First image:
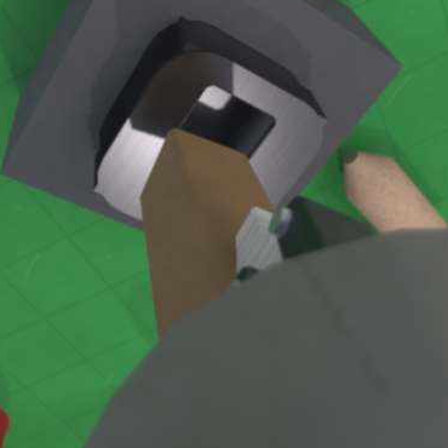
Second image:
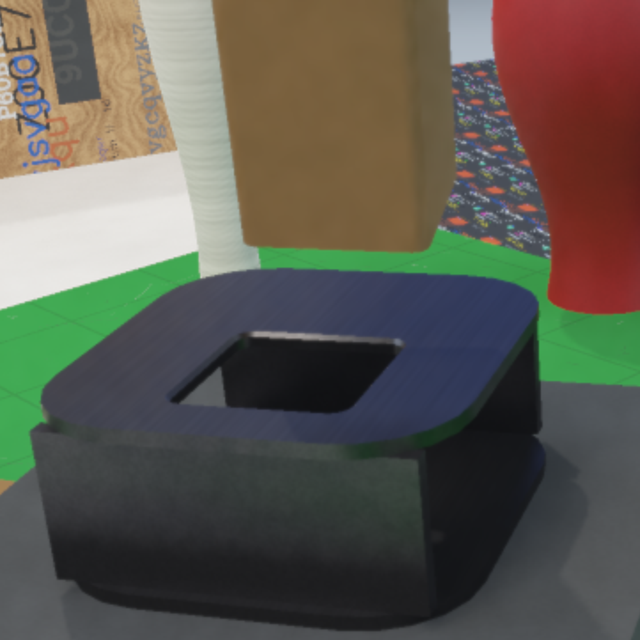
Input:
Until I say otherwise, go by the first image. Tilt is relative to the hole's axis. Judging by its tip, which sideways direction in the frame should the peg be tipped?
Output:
Right
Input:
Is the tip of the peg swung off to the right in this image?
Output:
No.
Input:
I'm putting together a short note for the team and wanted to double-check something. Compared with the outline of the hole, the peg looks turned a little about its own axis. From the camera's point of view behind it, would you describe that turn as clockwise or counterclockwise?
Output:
Counterclockwise
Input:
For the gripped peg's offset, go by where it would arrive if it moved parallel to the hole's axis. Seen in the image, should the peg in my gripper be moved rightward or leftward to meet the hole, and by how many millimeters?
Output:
Rightward, 12 mm
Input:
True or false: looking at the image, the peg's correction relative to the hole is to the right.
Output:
True
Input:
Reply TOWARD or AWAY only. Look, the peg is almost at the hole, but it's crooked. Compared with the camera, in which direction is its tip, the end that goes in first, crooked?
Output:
AWAY
